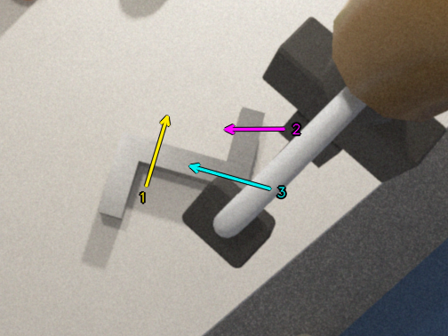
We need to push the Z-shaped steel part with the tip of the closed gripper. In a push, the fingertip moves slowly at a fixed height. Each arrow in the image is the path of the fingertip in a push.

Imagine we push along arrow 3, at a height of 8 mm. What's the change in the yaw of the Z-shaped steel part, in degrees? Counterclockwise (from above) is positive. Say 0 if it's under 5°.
0
